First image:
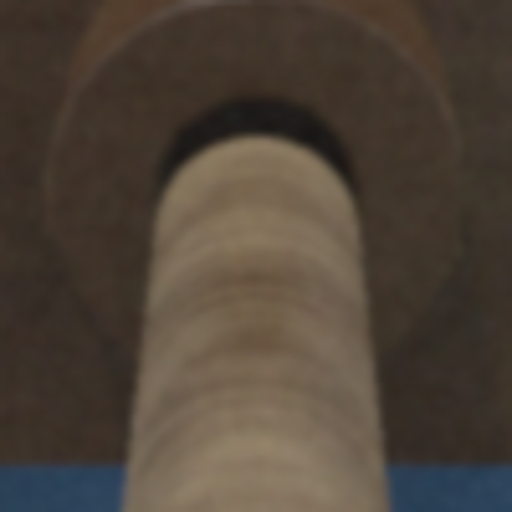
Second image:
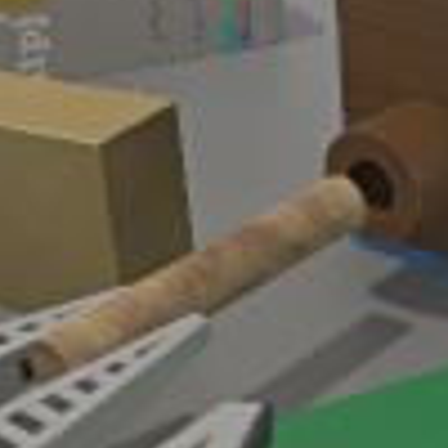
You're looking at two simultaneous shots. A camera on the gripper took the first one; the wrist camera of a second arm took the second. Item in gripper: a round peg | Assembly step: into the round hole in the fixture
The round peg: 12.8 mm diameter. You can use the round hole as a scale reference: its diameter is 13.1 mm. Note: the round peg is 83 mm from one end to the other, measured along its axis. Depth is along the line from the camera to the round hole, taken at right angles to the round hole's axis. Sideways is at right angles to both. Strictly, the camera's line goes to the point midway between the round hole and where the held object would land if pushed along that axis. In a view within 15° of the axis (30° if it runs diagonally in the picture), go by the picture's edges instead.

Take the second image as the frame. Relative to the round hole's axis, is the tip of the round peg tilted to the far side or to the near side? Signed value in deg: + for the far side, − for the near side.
0.0
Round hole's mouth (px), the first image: x=256, y=197
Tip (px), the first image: x=257, y=236
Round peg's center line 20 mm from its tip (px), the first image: x=256, y=333
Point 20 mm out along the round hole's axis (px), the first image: x=256, y=285
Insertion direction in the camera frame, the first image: [0.00, -0.20, 0.98]
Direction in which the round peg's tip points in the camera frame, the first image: [0.00, -0.20, 0.98]
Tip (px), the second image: x=343, y=203
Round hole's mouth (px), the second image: x=369, y=188
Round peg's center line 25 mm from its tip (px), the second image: x=266, y=247
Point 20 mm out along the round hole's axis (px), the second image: x=311, y=221
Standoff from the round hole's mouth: 9.3 mm
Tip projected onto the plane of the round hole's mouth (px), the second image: x=369, y=188
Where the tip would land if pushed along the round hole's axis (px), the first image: x=257, y=197
